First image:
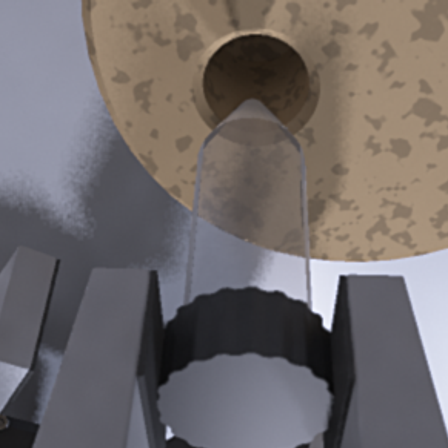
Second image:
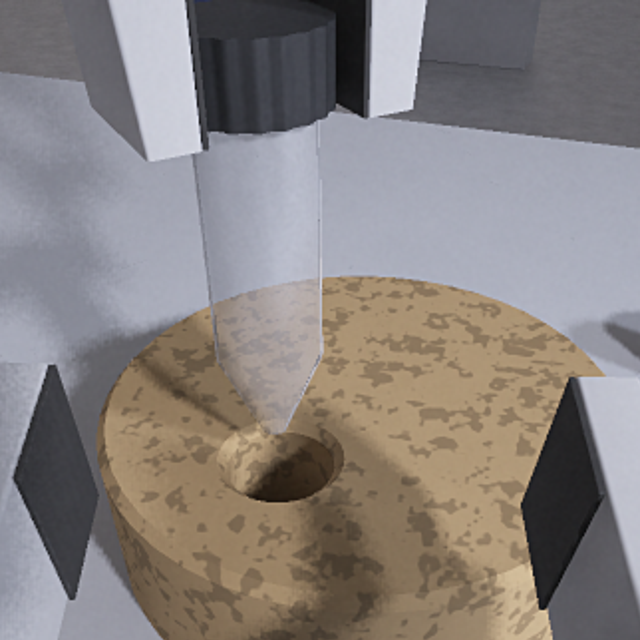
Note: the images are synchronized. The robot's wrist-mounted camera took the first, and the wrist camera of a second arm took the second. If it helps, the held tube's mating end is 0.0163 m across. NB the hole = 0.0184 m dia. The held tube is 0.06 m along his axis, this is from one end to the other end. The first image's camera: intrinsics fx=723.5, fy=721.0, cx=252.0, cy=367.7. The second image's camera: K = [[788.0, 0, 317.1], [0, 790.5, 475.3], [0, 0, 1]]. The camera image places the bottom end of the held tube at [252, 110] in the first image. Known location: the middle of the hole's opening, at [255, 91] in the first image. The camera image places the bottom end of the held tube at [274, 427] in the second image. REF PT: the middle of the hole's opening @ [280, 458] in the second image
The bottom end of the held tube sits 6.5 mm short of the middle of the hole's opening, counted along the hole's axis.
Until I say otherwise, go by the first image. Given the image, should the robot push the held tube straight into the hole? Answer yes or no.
Yes. It's lined up and straight, so slide it straight in.
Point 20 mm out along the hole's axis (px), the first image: [254, 163]
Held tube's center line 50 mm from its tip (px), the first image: [246, 343]
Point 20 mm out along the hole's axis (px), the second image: [274, 359]
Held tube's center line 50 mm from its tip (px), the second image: [253, 106]
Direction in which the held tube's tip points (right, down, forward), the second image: [0.02, 0.74, 0.67]
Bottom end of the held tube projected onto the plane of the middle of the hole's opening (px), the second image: [276, 457]
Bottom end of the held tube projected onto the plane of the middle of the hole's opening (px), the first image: [252, 88]
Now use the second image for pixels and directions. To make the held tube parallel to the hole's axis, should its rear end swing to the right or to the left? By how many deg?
0°
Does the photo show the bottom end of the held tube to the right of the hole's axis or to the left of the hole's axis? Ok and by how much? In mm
Left, 1 mm
